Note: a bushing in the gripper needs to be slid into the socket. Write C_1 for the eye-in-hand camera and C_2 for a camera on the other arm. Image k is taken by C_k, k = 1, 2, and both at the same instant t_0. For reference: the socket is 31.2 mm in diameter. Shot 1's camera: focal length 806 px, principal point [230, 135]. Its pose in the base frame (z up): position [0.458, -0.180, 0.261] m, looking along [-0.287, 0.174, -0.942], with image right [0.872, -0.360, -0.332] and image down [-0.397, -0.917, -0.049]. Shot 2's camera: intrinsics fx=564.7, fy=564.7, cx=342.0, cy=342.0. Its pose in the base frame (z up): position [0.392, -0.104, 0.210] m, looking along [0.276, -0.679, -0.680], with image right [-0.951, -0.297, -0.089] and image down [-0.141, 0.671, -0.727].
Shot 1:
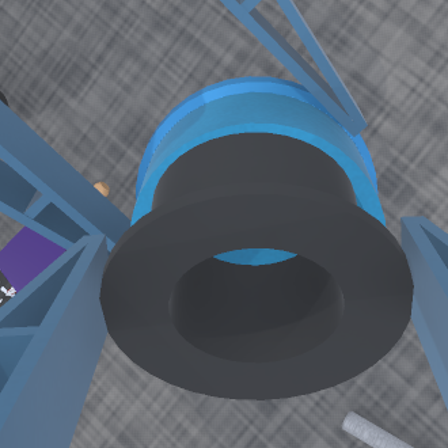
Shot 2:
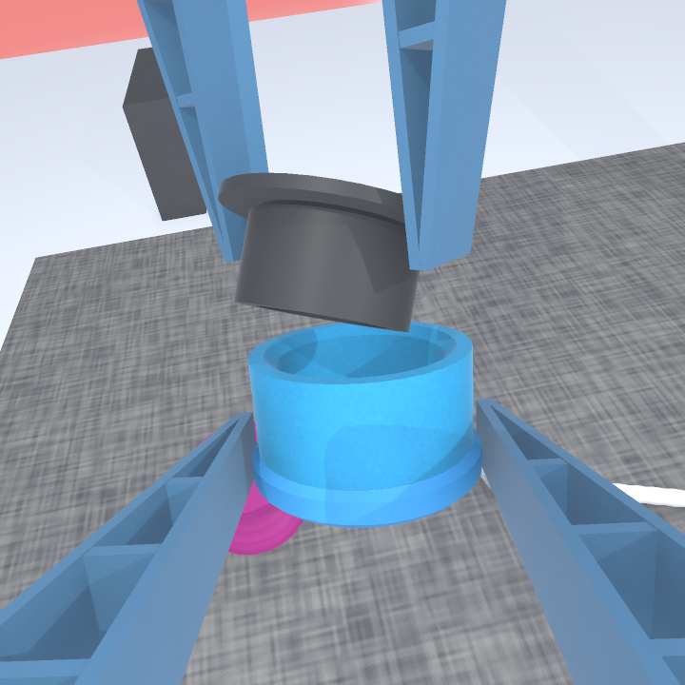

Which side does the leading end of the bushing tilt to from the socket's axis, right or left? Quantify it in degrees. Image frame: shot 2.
Left, 14 degrees
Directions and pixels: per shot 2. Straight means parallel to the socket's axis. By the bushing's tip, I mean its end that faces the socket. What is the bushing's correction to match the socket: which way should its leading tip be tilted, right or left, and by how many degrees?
Right, 14 degrees
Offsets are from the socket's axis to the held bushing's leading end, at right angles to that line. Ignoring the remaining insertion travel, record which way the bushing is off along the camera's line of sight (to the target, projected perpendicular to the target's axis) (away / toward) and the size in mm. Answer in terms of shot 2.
Toward, 6.7 mm
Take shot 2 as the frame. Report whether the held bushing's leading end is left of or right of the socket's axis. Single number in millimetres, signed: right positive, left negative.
-6.1
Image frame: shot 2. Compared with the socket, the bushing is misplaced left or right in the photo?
Left
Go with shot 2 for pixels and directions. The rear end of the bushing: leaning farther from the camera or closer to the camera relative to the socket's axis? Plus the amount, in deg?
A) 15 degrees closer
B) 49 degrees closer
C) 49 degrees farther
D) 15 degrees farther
D
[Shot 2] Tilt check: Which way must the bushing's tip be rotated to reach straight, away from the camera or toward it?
The tip must be rotated 15° away from the camera.
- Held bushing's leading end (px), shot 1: [253, 212]
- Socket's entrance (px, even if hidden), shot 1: [257, 245]
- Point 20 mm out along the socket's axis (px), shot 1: [259, 311]
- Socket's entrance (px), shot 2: [359, 346]
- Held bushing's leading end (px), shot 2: [322, 317]
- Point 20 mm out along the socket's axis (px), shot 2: [351, 236]
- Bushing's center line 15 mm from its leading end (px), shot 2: [337, 229]
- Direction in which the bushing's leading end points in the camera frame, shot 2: [-0.17, 0.99, 0.01]
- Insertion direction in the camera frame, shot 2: [0.07, 0.96, 0.26]
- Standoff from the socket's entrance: 7.5 mm
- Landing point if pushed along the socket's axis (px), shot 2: [325, 359]
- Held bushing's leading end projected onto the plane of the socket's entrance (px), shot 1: [253, 192]
